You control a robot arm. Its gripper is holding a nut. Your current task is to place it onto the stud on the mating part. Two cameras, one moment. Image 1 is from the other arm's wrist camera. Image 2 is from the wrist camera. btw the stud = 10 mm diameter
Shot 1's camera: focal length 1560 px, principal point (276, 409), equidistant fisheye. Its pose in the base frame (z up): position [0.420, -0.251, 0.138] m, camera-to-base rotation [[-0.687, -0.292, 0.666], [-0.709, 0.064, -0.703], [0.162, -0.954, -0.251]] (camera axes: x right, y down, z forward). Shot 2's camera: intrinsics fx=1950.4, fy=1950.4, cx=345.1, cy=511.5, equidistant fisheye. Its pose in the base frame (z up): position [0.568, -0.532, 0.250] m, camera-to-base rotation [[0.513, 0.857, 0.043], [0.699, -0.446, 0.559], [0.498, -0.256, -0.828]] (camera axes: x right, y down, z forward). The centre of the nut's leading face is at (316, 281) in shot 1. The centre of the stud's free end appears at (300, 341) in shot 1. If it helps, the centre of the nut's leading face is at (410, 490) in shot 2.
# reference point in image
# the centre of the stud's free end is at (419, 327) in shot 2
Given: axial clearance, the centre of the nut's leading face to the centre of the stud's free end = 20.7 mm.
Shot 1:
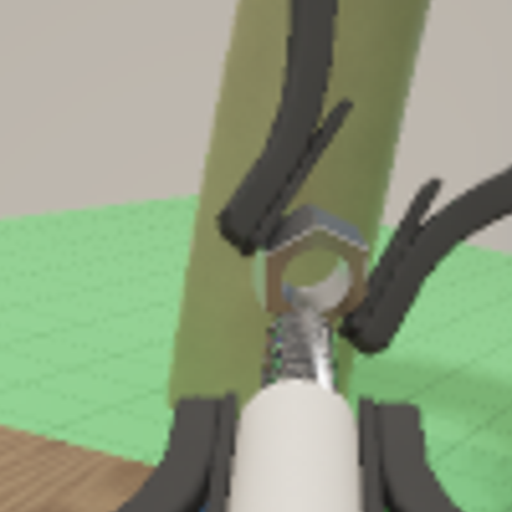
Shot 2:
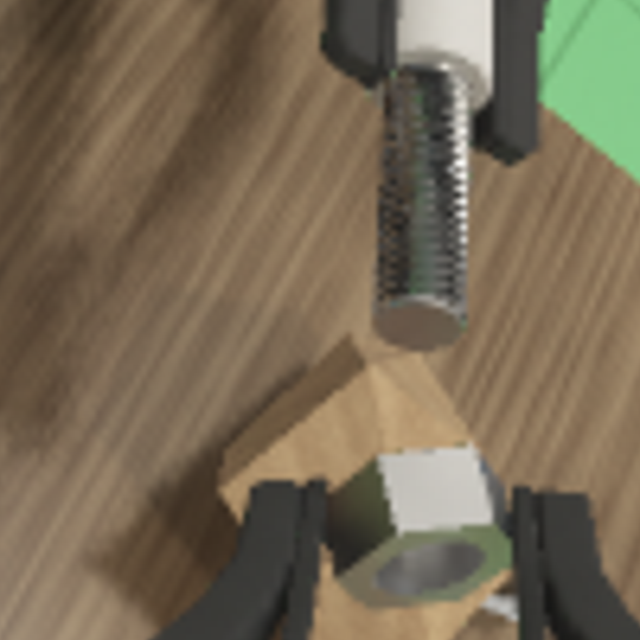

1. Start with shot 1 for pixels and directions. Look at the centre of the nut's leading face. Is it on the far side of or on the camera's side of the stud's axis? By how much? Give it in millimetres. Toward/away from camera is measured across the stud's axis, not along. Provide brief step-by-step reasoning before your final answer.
Shot 1: leading end at (316, 281), stud at (300, 341)
Shot 2: leading end at (410, 490), stud at (419, 327)
Let g be the gap along the axis, d the offset away from shot 1's camera, and s the offset to the right in shot 1
s ≈ 2.1 mm
In shot 1 it looks 9.2 mm out along the axis: 0.34 g - 0.94 d + 0.01 s = 9.2
In shot 2 it looks 15.6 mm out along the axis: 0.83 g + 0.42 d - 0.36 s = 15.6
Solving: g = 20.8 mm, d = -2.2 mm
=> 2.2 mm to the camera's side
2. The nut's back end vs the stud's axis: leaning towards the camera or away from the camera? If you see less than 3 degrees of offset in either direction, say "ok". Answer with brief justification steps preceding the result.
Leading end at (316, 281)
10 mm back along its center line: (303, 252)
If it were straight, that would be at (316, 261)
The difference has a component of 9.1 px towards the camera
At about 6.1 px/mm, that's 9.1 / 6.1 = 1.5 mm
Its back end leans asin(1.5 / 10) = 9° that way, so its leading end points away from the camera
=> Towards
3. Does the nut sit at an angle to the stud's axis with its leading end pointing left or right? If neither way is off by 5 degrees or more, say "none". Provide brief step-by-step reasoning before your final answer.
Leading end at (316, 281)
10 mm back along its center line: (303, 252)
If it were straight, that would be at (316, 261)
The difference has a component of 12.7 px left
At about 6.39 px/mm, that's 12.7 / 6.39 = 2.0 mm
Its back end leans asin(2.0 / 10) = 12° that way, so its leading end points right
=> Right
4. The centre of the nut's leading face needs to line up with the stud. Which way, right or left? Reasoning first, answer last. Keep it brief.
Leading end at (316, 281), stud at (300, 341)
Gap along the axis ≈ 20.7 mm
Pushed straight on, it lands at (315, 326)
Its miss has a component of 15.1 px right
Scale that way ≈ 7.22 px/mm
Offset = 15.1 / 7.22 = 2.1 mm
=> Left
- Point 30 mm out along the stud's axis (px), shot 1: (302, 275)
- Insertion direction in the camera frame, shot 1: [-0.03, 0.38, -0.92]
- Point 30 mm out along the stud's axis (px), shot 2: (409, 591)
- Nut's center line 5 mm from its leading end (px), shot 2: (422, 536)
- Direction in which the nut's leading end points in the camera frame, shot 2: [-0.20, -0.87, 0.45]
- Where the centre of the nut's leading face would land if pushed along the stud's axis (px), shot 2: (417, 311)
